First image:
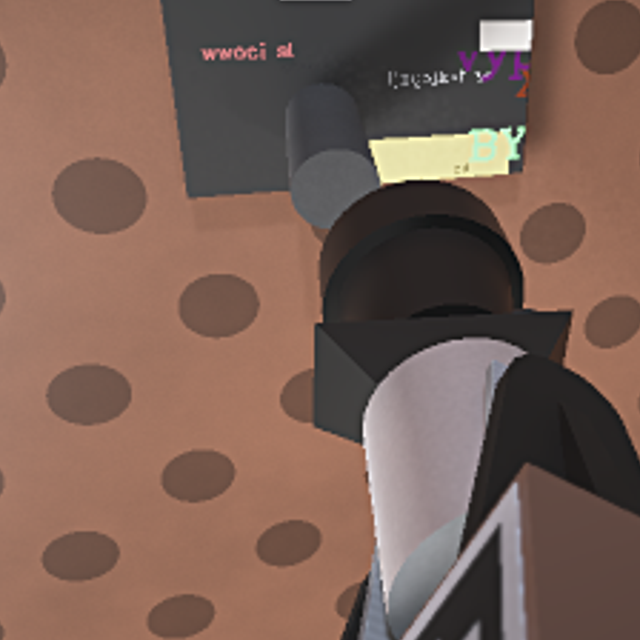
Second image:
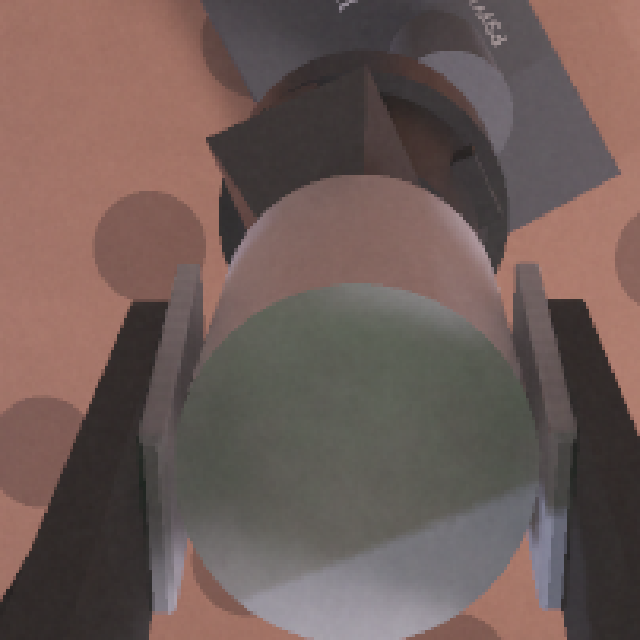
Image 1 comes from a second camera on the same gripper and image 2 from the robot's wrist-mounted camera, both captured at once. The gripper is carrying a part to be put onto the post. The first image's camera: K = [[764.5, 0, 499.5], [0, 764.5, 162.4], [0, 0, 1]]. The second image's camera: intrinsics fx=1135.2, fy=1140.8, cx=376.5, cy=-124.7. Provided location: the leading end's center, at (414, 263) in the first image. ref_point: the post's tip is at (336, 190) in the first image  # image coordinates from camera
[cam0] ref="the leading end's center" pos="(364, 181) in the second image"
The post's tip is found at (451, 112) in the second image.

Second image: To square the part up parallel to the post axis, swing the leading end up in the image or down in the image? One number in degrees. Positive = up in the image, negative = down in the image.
-1
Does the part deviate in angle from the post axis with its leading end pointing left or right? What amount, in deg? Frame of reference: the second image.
1 degree left
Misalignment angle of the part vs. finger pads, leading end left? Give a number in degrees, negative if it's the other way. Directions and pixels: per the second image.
-1
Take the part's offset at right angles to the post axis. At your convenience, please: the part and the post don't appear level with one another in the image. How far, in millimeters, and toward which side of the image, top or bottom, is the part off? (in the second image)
Toward the top, 3.0 mm
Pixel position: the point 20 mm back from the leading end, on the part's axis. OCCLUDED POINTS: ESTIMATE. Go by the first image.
(436, 338)
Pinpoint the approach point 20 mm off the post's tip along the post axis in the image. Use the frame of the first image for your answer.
(345, 235)
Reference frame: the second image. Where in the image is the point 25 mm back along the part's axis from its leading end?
(362, 263)
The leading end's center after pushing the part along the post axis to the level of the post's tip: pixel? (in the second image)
(369, 93)
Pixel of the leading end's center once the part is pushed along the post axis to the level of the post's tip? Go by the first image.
(375, 146)
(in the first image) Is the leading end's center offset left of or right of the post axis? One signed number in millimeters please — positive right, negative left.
10.6
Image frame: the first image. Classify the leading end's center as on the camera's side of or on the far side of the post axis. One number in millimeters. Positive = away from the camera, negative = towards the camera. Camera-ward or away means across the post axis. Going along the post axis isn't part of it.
-8.0
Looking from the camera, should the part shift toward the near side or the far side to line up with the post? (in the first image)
Far side
